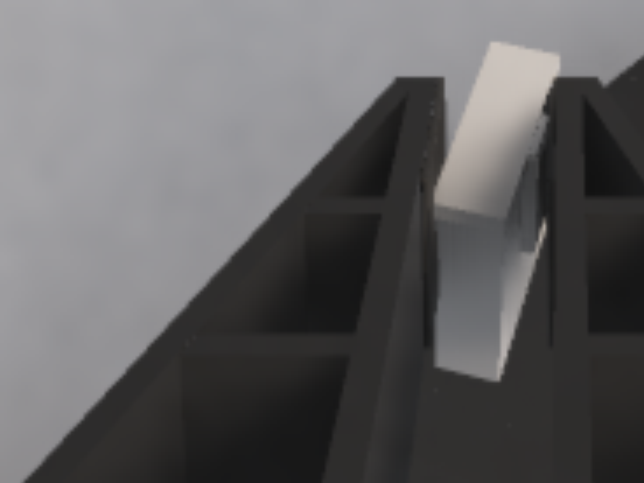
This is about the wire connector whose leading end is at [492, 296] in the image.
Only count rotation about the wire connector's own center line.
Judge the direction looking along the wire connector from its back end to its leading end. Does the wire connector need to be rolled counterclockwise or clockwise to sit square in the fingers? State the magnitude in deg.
counterclockwise, 13.6 degrees
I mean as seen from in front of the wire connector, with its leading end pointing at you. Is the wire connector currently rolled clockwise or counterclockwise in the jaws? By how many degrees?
counterclockwise, 13.6 degrees
